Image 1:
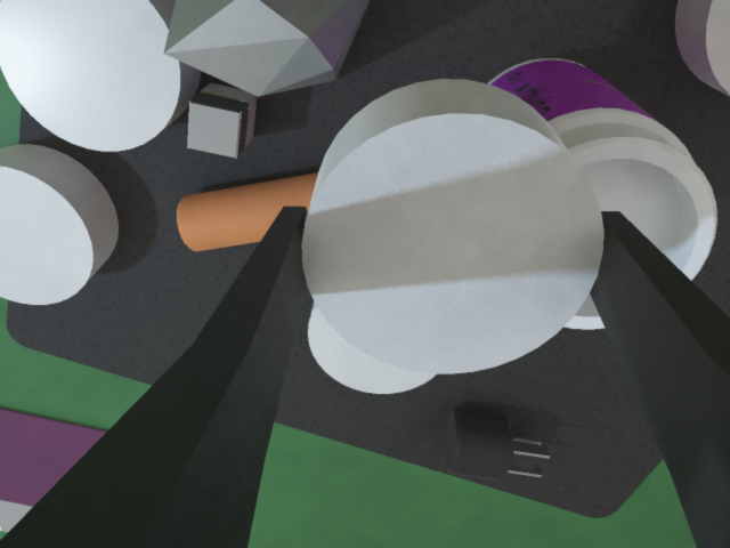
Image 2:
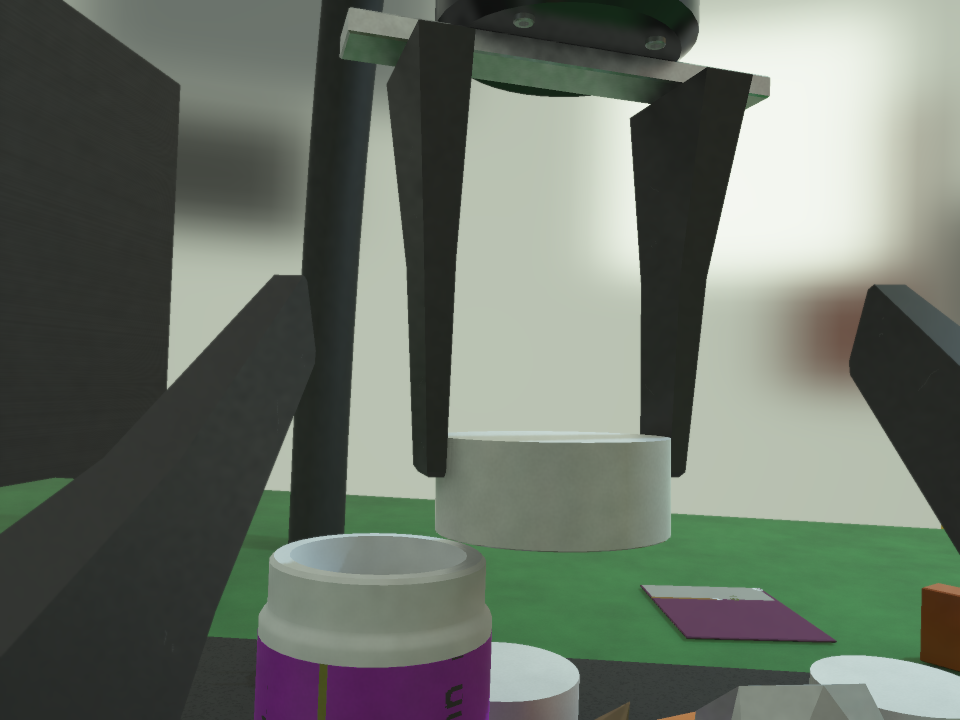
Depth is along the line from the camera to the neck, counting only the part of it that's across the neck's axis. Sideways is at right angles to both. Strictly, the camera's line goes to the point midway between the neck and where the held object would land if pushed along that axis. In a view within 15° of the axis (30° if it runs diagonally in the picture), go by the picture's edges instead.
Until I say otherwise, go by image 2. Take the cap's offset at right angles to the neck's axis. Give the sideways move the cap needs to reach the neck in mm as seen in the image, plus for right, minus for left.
-43.1 mm
